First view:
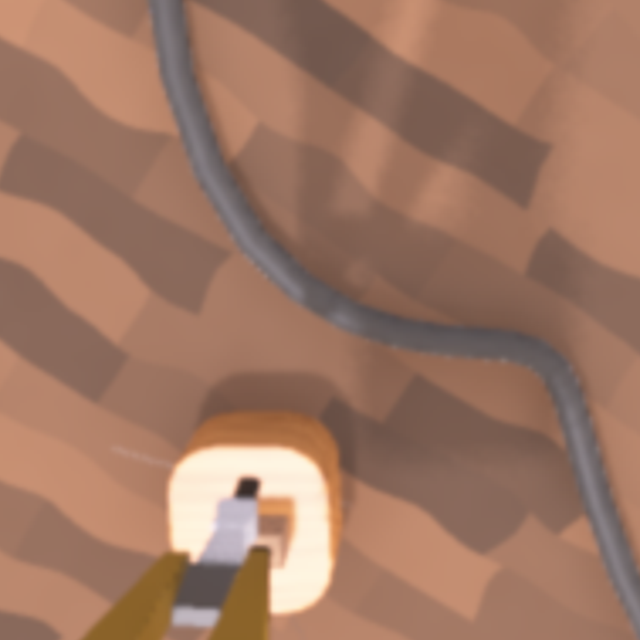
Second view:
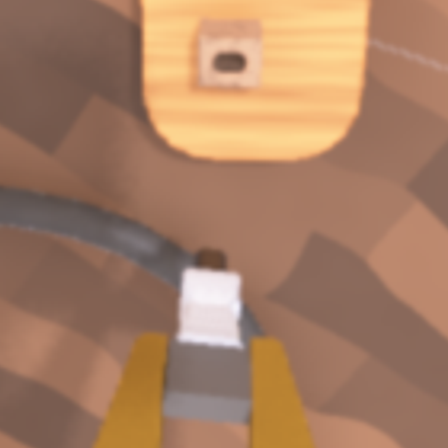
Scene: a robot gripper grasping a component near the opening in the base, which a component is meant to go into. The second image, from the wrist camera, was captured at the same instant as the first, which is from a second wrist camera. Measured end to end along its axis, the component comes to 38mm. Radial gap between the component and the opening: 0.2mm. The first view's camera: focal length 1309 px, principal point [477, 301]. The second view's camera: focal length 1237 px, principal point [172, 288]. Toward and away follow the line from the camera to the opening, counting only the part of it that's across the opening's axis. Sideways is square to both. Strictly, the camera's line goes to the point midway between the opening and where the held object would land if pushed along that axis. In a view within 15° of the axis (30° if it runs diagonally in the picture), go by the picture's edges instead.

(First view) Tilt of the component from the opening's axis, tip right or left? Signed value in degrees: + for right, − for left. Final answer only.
-2
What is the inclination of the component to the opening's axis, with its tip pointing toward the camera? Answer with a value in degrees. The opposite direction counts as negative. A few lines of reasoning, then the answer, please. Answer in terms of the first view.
If it were straight, the component would be seen about 25° from end-on
It's seen about 30° from end-on
Its rear end leans 30 - 25 = 5° away from the camera, so its tip points toward the camera
So: 5
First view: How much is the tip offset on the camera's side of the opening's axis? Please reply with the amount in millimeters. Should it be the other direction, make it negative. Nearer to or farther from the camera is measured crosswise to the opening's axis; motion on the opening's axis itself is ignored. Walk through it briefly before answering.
The first view: tip at [249, 482], opening at [259, 553]
The second view: tip at [210, 257], opening at [230, 63]
Let g be the gap along the axis, d the offset away from the first view's camera, and s the offset to the right in the first view
s ≈ -5.9 mm
In the first view it looks -10.2 mm out along the axis: 0.47 g + 0.88 d + 0.02 s = -10.2
In the second view it looks 23.6 mm out along the axis: 0.31 g - 0.87 d - 0.38 s = 23.6
Solving: g = 14.7 mm, d = -19.3 mm
So: 19.3
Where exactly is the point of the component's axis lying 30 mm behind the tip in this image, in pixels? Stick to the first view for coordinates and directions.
[214, 583]
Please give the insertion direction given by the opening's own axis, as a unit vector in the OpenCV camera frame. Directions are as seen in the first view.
[0.00, -0.27, 0.96]
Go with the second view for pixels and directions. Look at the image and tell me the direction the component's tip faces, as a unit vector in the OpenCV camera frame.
[0.04, -0.40, 0.92]
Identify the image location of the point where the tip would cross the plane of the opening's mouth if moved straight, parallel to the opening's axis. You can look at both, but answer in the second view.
[212, 207]
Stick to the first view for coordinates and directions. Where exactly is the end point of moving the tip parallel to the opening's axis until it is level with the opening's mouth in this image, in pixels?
[264, 448]
